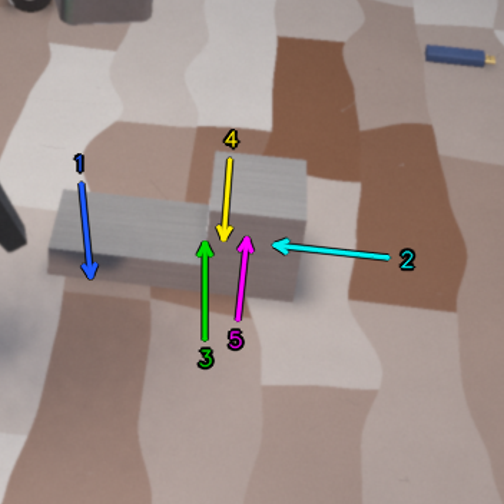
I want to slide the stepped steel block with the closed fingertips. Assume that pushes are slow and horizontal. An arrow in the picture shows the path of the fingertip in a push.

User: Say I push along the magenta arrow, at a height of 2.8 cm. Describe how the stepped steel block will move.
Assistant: It slides, and turns counterclockwise by about 10° (seen from above).
